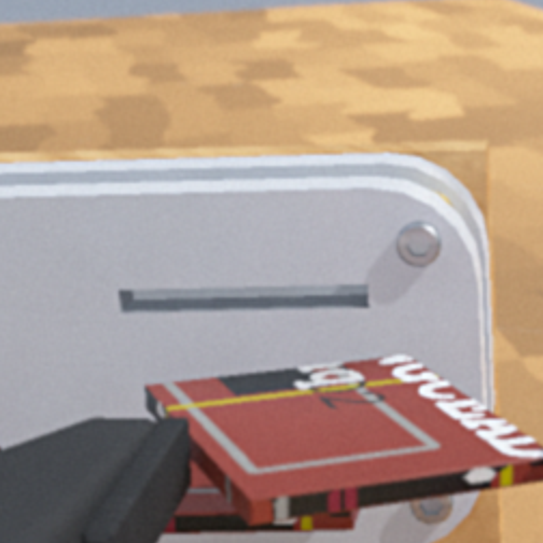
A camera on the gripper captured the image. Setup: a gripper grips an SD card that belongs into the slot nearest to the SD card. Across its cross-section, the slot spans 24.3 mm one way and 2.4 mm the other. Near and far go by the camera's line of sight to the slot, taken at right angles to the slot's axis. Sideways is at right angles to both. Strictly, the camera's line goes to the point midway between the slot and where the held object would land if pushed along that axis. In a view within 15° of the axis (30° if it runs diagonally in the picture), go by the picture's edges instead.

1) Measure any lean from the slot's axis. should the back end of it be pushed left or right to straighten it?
left

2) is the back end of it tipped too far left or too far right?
right

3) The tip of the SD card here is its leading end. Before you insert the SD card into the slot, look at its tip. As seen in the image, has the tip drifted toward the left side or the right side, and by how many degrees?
The left side, 21 degrees

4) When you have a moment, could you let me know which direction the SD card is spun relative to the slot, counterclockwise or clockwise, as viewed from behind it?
Clockwise

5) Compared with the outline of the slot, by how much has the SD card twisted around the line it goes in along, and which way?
Clockwise, 2°.

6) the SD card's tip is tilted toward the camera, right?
no

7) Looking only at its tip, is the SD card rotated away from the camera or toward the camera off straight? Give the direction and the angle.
Away from the camera, 16°

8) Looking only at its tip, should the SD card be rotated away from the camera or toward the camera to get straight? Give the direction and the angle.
Toward the camera, 16°

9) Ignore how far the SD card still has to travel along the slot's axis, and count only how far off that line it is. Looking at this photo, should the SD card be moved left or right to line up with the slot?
It should be moved left.
